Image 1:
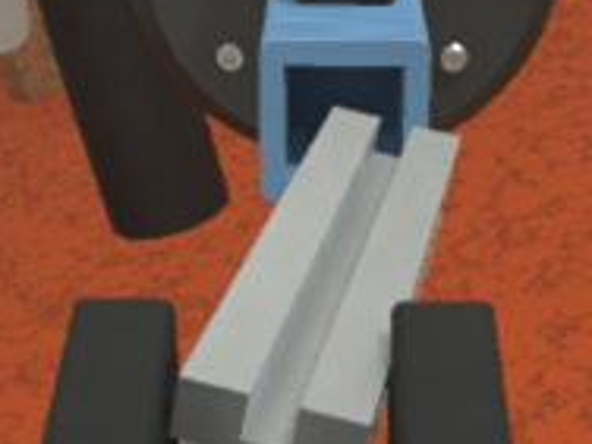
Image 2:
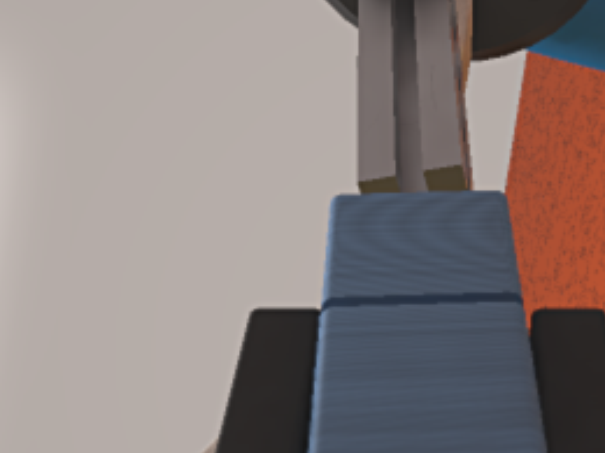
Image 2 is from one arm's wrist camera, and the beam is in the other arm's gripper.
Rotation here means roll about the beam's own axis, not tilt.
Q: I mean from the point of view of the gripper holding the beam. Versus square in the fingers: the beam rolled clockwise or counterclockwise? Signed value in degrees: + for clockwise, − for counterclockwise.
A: 10
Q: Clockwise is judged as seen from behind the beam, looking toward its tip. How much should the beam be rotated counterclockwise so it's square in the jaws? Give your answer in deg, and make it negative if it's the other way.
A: 10
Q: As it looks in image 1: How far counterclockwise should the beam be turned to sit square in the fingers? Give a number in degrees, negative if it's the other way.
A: 10
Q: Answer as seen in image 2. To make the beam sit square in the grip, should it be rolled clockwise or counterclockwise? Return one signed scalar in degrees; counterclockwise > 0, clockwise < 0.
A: -10
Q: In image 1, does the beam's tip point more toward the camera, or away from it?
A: away
